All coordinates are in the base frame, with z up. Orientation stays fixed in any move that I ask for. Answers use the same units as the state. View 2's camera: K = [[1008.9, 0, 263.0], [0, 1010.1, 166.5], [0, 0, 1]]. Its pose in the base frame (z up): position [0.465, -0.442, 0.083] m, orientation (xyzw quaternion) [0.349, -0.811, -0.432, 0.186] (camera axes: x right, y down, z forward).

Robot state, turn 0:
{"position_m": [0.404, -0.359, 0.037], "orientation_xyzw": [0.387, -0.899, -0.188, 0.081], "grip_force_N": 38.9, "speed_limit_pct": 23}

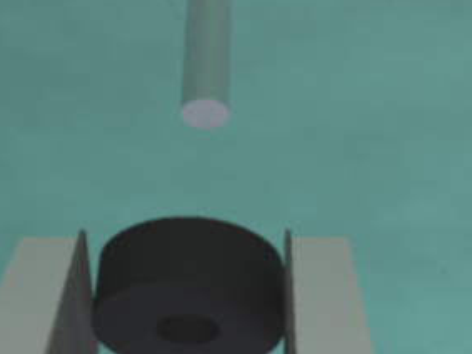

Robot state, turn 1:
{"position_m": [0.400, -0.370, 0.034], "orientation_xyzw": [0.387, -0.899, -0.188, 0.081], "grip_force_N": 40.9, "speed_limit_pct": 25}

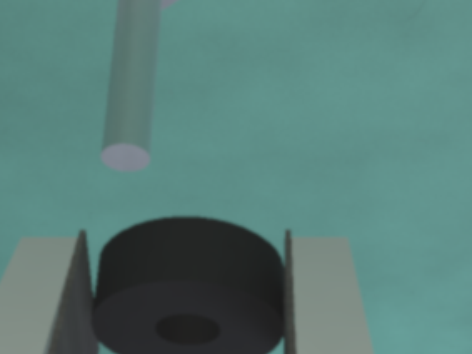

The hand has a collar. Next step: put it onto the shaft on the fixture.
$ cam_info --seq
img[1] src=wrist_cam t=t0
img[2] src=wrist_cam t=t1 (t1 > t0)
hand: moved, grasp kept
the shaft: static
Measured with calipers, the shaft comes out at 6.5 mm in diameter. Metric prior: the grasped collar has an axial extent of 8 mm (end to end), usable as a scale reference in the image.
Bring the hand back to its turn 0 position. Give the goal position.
[0.404, -0.359, 0.037]

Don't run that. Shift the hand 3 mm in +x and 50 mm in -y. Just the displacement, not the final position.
[0.003, -0.050, 0.000]
